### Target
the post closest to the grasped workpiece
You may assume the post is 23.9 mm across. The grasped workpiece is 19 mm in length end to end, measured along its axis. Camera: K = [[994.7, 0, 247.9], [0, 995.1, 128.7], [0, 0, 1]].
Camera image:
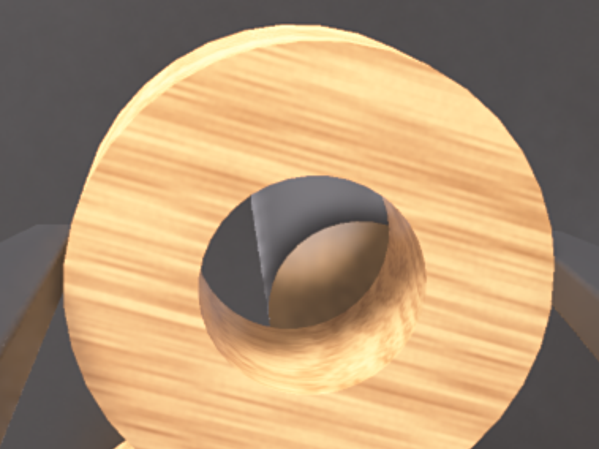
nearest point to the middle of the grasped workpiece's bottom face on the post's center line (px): (365, 325)
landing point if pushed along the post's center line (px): (288, 222)
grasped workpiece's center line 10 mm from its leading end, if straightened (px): (299, 261)
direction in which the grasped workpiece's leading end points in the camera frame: [-0.08, -0.19, 0.98]
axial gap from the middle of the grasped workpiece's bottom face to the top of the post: 0.006 m
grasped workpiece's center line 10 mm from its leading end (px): (302, 261)
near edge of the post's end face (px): (330, 226)
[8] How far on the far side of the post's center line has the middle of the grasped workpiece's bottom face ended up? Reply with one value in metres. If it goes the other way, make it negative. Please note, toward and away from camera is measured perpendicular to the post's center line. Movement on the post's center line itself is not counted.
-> -0.014
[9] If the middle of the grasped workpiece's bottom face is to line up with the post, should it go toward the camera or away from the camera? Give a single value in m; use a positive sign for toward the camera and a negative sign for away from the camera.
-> -0.014
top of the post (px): (358, 308)
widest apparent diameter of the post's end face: 180 px
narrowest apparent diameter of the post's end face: 169 px
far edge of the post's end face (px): (385, 387)
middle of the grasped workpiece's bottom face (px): (292, 236)
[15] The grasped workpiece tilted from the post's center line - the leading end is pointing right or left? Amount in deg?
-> left, 2 degrees
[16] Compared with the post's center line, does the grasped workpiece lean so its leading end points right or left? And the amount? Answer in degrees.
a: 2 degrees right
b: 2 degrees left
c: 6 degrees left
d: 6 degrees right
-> b
